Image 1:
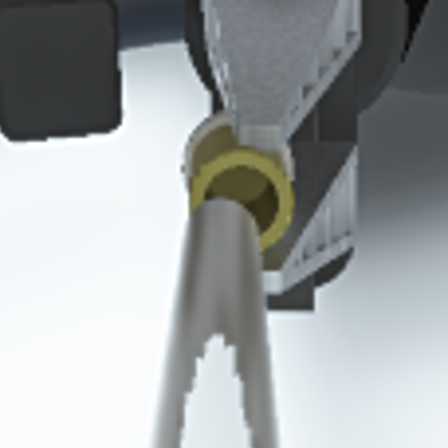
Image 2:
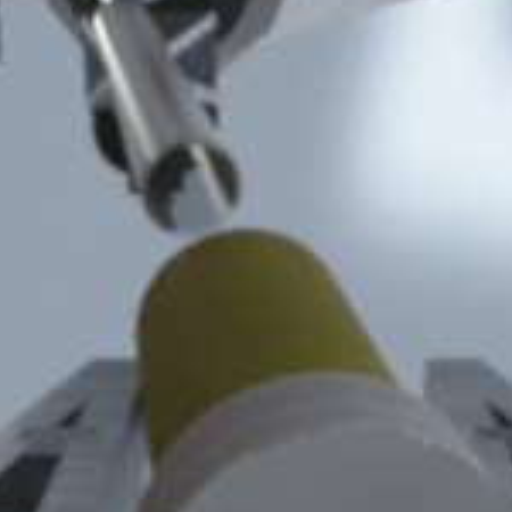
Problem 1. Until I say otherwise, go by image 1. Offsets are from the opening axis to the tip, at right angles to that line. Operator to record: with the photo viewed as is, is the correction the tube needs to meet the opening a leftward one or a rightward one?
Rightward
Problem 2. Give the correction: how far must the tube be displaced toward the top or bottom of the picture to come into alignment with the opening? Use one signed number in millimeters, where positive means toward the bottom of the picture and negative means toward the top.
+1 mm
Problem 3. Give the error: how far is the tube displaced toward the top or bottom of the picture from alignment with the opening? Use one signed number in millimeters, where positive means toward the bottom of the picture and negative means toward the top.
-1 mm
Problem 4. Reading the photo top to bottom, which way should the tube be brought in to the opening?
Toward the bottom
